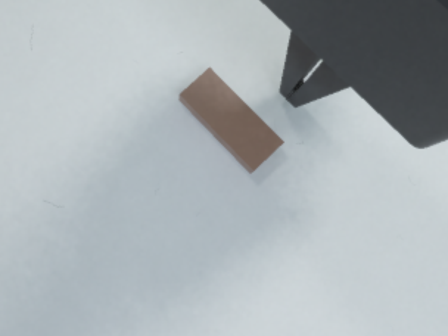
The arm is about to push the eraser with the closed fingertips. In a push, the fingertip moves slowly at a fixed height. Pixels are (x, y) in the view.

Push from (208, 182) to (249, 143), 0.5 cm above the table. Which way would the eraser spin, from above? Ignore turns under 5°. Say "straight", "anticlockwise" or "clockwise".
anticlockwise
